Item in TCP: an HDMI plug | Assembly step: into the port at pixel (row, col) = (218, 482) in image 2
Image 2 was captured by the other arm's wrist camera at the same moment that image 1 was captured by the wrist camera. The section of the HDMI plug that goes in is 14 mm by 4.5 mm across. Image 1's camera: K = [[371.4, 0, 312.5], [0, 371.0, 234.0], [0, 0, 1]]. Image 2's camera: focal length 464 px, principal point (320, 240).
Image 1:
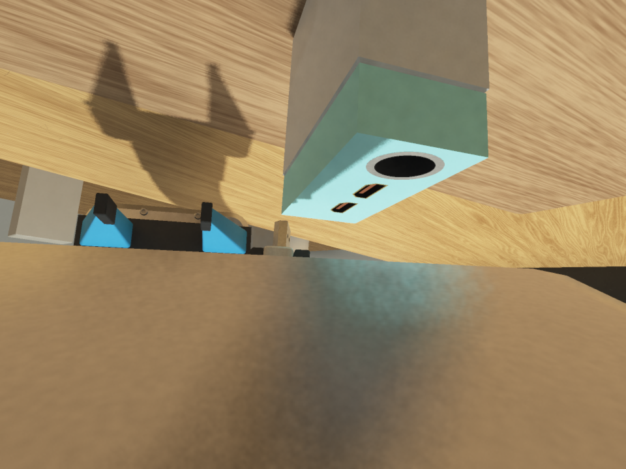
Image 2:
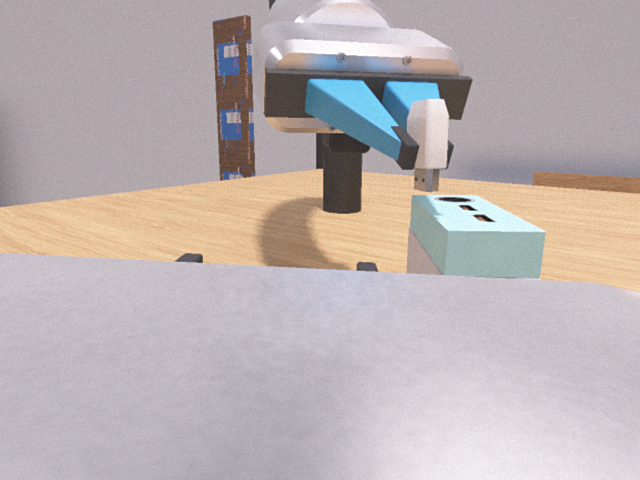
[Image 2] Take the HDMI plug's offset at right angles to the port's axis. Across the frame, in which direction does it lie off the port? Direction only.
left
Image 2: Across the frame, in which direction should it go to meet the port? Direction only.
right
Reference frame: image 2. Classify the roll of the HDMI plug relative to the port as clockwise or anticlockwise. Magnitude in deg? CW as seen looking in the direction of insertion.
anticlockwise, 16.8°
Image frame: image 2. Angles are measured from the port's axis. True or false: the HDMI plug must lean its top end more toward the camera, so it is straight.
True
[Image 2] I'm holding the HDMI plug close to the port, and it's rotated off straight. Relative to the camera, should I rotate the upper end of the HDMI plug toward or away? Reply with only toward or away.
toward
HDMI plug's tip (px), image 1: (282, 225)
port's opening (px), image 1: (342, 207)
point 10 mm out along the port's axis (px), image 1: (341, 234)
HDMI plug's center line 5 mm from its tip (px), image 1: (281, 239)
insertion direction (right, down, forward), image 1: [0.06, -0.98, 0.18]
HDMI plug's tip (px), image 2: (424, 190)
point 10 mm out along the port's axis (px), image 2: (485, 192)
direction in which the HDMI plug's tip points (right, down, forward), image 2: [0.01, 0.98, 0.21]
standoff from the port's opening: 10.0 mm
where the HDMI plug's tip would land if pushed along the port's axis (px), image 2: (422, 215)
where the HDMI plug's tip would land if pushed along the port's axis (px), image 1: (284, 197)
